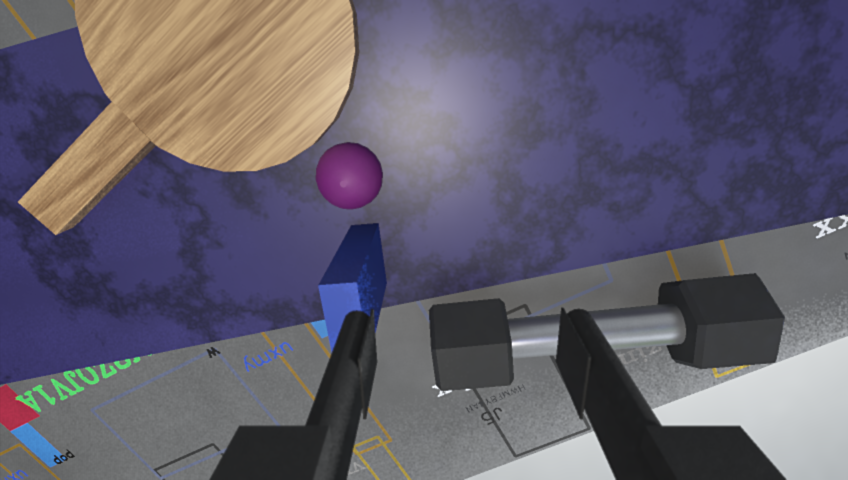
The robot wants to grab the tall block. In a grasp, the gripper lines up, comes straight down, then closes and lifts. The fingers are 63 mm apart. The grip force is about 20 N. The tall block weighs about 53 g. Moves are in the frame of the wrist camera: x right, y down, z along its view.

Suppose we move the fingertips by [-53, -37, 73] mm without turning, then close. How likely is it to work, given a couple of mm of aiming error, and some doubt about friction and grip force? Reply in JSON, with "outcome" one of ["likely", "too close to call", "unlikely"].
{"outcome": "unlikely"}

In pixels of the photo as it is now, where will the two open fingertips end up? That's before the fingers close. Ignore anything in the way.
[287, 232] and [410, 231]
